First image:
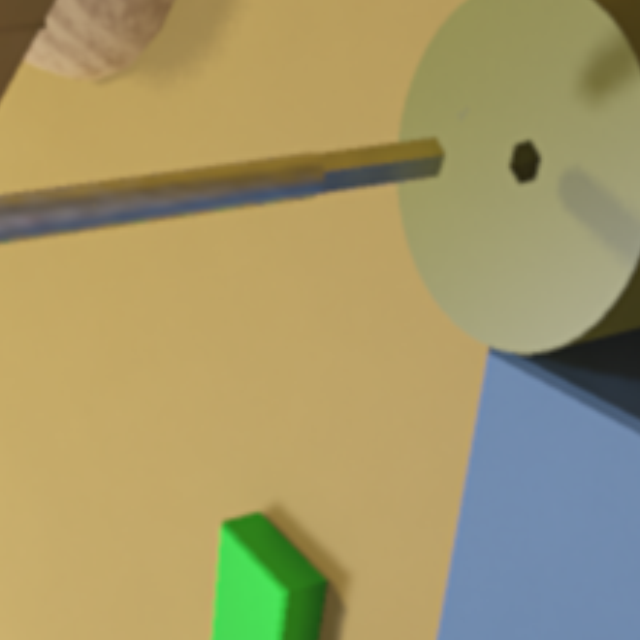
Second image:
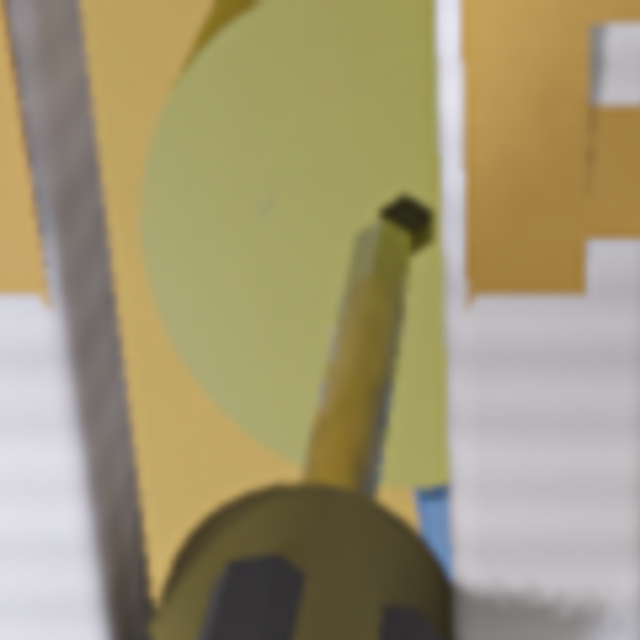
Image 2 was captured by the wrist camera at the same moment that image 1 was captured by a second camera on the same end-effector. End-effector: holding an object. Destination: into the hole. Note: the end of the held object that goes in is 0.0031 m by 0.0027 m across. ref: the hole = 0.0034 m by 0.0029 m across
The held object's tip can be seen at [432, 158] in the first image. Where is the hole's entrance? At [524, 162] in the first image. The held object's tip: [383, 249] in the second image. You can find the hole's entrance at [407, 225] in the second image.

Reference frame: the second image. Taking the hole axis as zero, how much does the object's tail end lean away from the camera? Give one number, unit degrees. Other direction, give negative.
-6
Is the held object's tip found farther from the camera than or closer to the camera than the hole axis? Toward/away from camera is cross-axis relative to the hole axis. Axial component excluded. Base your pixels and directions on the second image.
Closer
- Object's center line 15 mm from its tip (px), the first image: [247, 184]
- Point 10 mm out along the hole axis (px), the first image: [402, 189]
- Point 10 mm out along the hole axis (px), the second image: [390, 301]
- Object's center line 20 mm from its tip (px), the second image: [358, 383]
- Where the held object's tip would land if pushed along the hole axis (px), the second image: [396, 193]
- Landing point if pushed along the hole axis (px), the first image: [526, 137]
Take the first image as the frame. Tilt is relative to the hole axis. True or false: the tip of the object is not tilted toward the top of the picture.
True
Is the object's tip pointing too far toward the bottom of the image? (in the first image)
Yes
